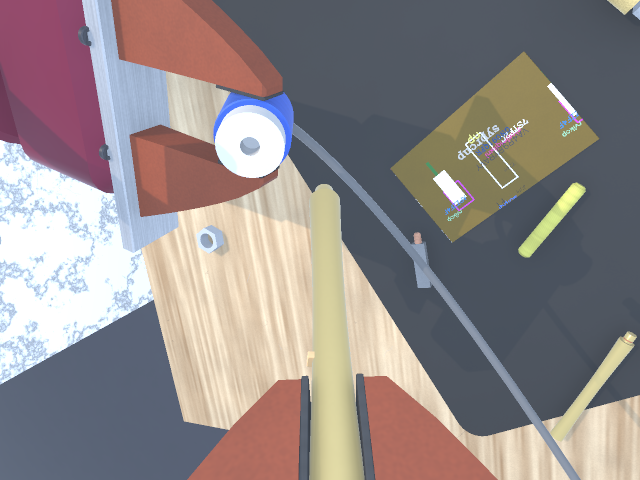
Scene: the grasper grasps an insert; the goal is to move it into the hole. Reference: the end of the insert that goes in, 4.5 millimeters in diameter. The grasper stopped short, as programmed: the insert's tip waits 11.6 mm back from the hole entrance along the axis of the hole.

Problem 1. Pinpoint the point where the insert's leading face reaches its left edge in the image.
[314, 190]

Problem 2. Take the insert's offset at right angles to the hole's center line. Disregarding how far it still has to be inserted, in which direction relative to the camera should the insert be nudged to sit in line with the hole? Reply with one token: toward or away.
toward

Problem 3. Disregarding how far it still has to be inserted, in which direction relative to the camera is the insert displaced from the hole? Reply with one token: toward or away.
away

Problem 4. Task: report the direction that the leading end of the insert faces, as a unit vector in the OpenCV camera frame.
[-0.02, -0.60, 0.80]

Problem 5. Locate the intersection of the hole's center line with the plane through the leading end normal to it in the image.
[244, 165]

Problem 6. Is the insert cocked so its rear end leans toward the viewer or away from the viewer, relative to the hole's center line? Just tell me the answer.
away

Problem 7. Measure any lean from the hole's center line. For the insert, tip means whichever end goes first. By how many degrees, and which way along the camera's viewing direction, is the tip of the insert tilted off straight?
3.2° toward the camera

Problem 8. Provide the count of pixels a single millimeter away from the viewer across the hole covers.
3.7

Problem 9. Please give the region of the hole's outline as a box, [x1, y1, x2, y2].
[240, 137, 259, 155]

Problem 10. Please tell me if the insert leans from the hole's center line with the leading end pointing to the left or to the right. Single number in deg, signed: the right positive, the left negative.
-0.6

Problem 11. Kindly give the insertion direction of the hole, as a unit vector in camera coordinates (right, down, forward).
[-0.01, -0.55, 0.83]

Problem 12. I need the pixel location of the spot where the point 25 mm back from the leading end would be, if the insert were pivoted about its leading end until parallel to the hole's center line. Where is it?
[326, 251]

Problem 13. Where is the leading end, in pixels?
[324, 191]

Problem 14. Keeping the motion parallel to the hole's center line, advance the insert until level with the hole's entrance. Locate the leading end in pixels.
[323, 170]

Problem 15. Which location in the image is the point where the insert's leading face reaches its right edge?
[333, 192]
